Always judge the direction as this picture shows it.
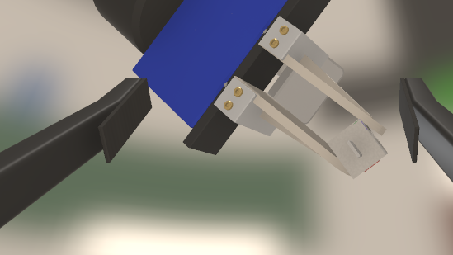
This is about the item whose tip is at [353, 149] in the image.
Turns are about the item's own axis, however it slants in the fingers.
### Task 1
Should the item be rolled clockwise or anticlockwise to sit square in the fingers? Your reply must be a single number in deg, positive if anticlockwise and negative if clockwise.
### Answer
17
